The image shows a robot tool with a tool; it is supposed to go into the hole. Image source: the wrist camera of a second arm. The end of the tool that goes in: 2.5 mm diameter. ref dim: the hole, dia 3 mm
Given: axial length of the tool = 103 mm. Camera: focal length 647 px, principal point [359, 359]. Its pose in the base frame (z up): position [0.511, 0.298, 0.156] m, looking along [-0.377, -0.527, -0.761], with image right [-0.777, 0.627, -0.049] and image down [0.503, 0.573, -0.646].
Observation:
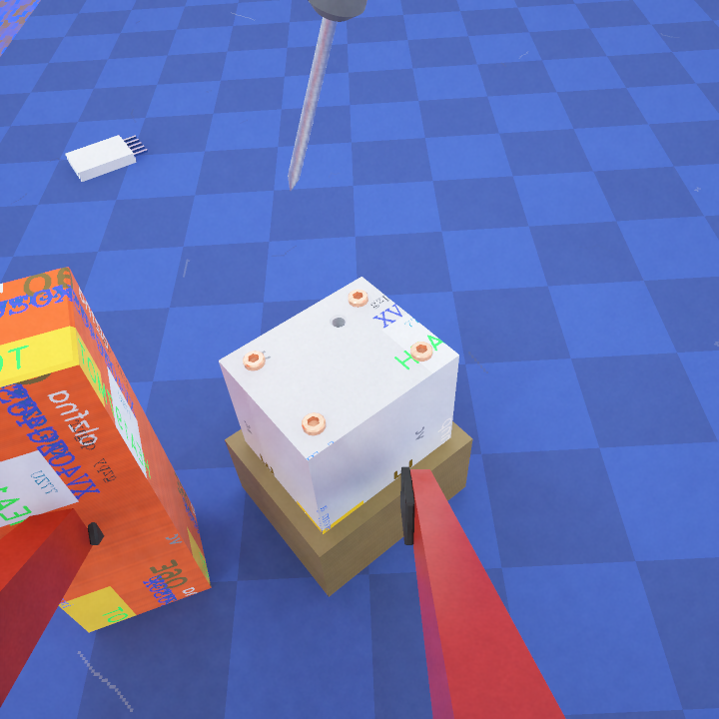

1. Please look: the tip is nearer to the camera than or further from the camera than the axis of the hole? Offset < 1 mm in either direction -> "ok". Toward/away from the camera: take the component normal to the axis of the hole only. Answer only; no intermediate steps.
further

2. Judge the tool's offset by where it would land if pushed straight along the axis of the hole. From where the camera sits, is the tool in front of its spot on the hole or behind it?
behind

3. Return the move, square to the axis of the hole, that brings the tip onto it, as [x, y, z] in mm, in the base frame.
[4.3, 19.5, 0.0]

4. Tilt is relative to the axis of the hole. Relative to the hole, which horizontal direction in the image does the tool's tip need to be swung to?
Right

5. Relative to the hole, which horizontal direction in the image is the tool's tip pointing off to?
Left

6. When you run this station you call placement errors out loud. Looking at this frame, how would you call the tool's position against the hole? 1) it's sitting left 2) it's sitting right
1

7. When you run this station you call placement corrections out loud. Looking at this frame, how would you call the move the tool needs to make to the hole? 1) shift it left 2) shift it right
2

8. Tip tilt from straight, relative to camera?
8° away from the camera.

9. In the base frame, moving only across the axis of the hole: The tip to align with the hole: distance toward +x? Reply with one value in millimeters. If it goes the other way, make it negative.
4.3

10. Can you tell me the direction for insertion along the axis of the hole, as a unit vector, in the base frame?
[0.00, 0.00, -1.00]
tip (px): [290, 190]
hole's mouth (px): [338, 320]
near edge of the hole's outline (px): [339, 325]
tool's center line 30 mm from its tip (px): [320, 61]
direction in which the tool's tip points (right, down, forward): [-0.26, 0.55, 0.80]
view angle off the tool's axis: 49°
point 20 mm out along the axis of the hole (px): [330, 250]
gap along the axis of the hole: 21.6 mm
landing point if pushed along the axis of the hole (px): [302, 267]
